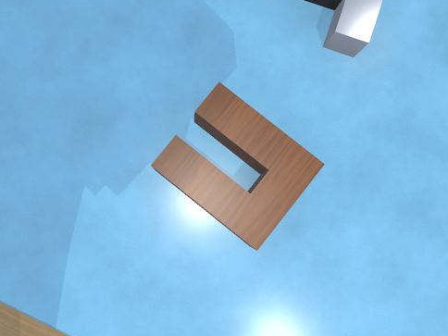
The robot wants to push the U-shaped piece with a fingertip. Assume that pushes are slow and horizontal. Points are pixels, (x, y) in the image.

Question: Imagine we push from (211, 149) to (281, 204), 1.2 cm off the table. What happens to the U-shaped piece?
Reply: It slides along with almost no turn.
